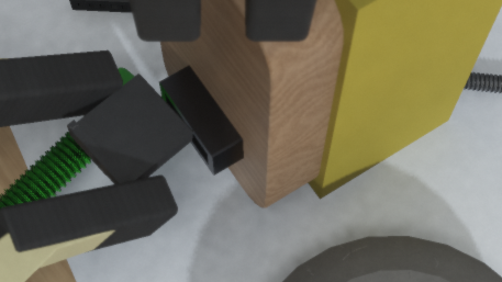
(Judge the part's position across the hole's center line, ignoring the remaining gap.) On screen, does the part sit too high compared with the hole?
Yes
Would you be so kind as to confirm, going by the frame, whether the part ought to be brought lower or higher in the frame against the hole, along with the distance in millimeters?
Lower, 6.5 mm
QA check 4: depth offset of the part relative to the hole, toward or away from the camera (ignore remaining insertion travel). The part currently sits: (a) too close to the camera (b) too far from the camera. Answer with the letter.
a
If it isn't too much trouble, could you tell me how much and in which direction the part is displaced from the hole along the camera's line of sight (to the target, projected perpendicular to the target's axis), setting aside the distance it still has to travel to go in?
2.9 mm toward the camera
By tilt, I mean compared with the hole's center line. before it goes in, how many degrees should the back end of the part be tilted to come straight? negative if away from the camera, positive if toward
-4.2°
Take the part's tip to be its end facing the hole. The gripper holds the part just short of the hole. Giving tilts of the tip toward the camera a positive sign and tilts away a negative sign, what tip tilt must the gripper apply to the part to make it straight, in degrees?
+4.2°
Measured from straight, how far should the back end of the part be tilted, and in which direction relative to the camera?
4.2°, away from the camera
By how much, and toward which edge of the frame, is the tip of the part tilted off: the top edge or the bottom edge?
9.2° toward the top edge
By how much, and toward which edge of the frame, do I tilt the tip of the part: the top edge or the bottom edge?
9.2° toward the bottom edge
